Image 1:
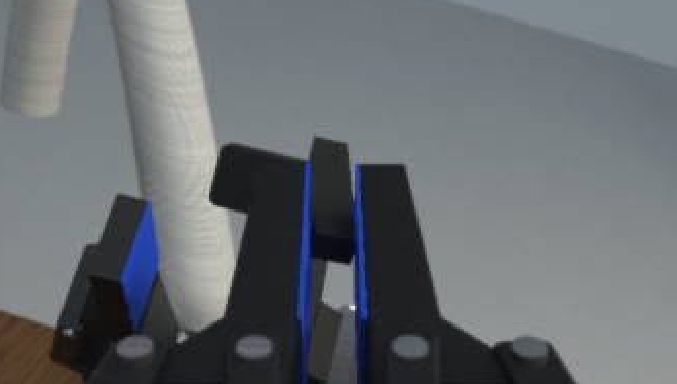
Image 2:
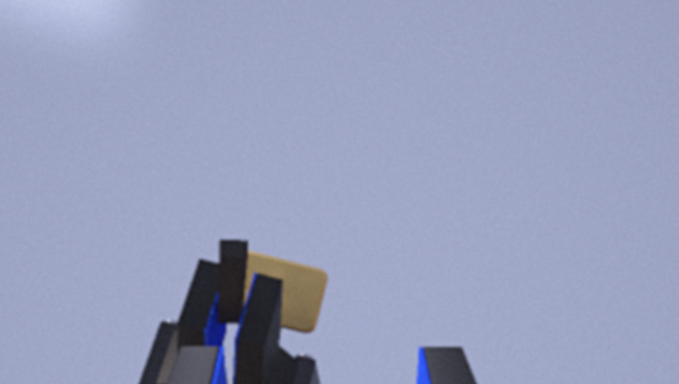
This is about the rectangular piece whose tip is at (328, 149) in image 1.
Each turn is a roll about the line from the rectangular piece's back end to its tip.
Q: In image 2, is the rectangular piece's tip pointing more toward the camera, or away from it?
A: Toward
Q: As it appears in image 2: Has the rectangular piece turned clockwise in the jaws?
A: No
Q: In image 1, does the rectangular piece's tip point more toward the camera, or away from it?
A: Away
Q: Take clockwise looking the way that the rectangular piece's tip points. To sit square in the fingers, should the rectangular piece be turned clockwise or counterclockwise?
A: Counterclockwise
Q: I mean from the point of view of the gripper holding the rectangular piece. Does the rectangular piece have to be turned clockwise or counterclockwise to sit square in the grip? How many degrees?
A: Counterclockwise, 14°
